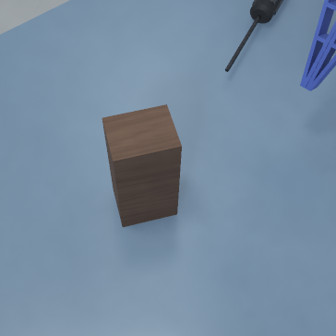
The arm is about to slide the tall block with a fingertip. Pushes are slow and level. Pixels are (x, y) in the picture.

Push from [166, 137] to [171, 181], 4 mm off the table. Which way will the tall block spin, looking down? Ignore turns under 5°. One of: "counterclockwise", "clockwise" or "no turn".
clockwise
